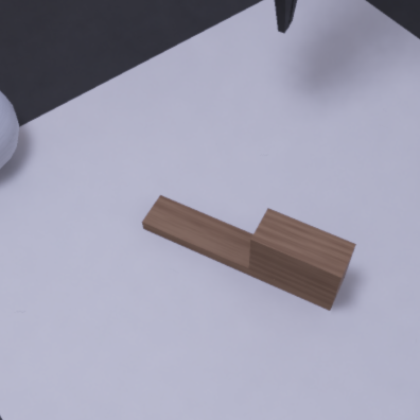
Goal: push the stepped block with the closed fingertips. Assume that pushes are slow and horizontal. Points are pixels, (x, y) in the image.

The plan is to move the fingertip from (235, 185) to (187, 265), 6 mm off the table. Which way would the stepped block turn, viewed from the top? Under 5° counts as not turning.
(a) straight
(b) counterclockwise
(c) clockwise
b
